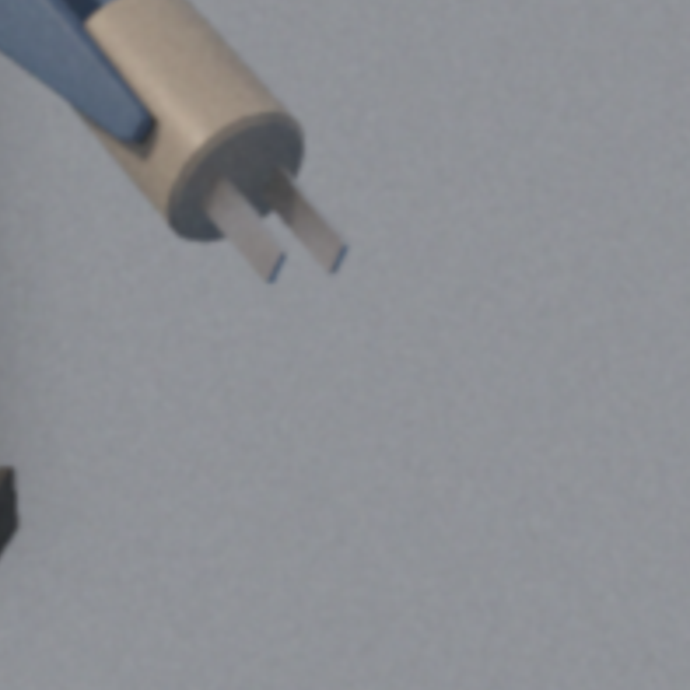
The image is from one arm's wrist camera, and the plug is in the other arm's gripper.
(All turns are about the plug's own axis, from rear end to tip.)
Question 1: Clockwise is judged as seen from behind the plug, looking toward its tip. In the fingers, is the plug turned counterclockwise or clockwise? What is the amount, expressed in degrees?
15° clockwise
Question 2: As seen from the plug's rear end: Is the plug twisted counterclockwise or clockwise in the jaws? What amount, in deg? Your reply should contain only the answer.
15° clockwise
